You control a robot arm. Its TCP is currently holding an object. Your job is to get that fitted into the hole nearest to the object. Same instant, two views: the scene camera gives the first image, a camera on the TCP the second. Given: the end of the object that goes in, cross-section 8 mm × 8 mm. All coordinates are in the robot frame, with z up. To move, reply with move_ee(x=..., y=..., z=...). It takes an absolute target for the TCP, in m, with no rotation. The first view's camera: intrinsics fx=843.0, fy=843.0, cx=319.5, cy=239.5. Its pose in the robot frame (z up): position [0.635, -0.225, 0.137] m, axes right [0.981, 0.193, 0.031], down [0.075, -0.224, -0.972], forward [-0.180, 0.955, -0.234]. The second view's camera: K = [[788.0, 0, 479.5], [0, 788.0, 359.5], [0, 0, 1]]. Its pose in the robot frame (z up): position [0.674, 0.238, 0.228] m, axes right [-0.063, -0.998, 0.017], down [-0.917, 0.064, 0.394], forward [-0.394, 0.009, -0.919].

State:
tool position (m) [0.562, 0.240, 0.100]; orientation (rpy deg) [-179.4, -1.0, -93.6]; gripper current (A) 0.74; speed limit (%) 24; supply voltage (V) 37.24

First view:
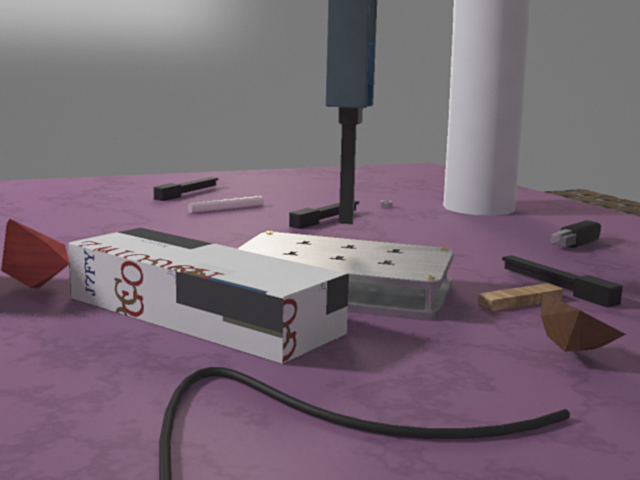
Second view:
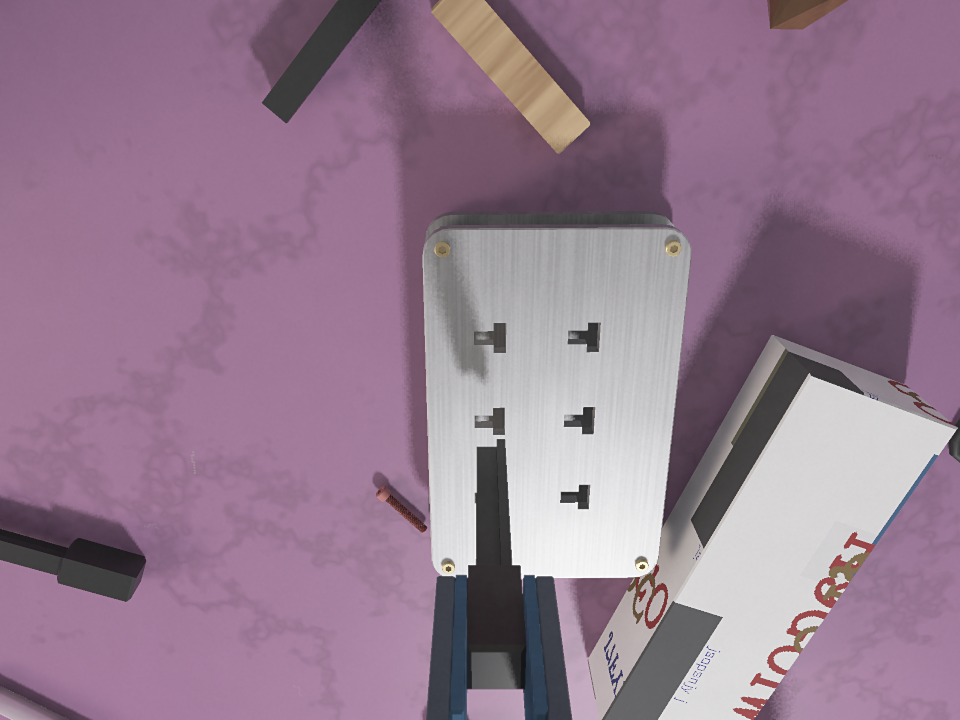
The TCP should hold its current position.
move_ee(x=0.562, y=0.240, z=0.100)

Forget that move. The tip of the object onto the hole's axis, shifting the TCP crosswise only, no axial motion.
move_ee(x=0.564, y=0.240, z=0.100)
